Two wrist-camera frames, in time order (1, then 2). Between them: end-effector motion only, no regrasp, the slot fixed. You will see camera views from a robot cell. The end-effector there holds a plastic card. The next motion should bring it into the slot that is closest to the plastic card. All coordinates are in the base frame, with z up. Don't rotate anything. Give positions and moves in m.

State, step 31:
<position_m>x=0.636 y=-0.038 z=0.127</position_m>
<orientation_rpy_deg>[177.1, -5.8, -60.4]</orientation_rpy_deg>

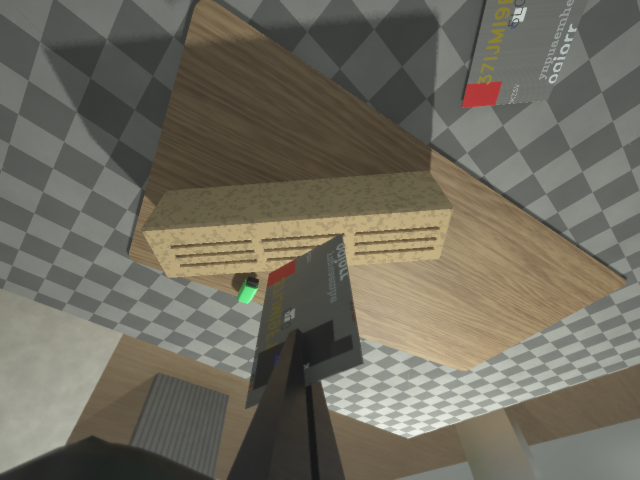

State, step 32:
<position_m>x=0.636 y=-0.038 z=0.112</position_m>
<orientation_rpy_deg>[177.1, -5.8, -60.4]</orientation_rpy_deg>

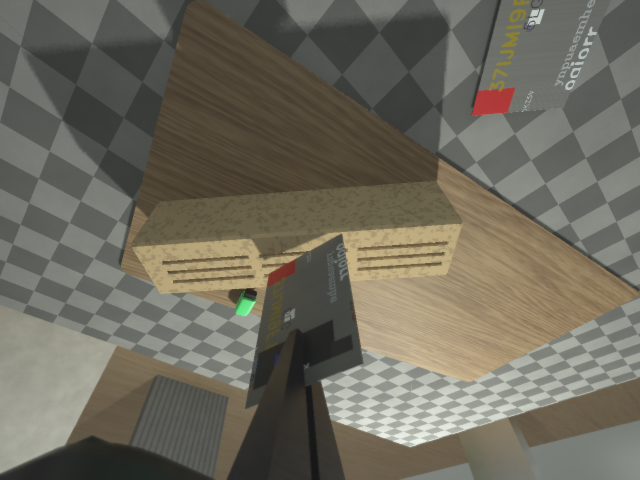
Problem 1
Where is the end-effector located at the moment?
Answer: x=0.636 y=-0.038 z=0.112

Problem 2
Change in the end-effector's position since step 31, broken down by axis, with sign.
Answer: x=0.000 y=0.000 z=-0.015

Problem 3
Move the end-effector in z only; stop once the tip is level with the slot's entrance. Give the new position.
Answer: x=0.636 y=-0.038 z=0.109

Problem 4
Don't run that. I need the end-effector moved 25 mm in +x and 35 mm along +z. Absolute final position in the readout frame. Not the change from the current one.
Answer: x=0.661 y=-0.038 z=0.147
